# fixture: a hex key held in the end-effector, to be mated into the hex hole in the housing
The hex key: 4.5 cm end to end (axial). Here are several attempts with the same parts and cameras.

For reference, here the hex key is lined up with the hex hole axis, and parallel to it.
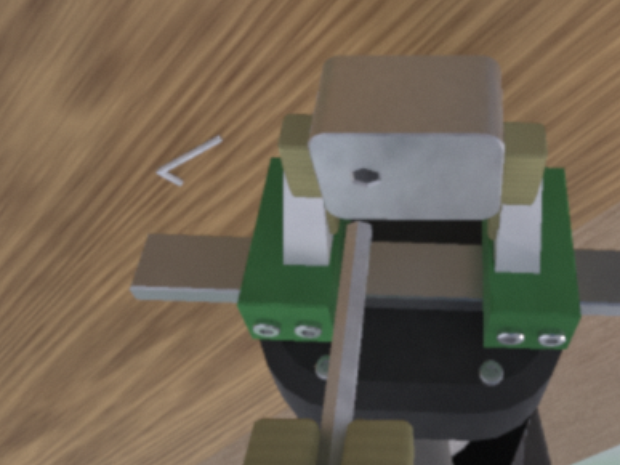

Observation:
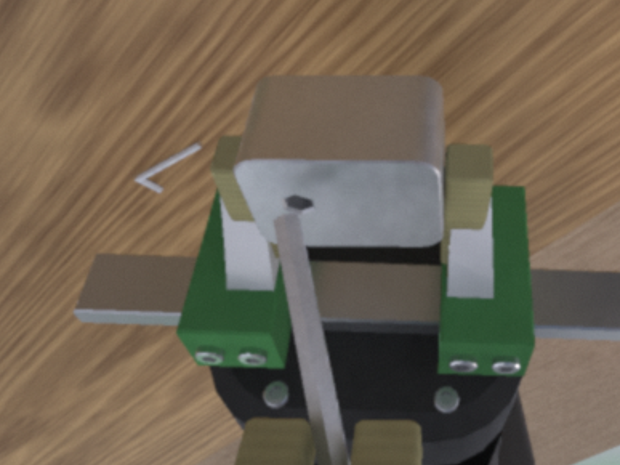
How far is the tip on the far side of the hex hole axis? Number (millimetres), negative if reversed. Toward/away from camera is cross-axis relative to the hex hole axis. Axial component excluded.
-3.5
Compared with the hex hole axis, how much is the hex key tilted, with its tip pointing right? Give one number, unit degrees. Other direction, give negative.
-20
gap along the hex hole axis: 4.5 mm
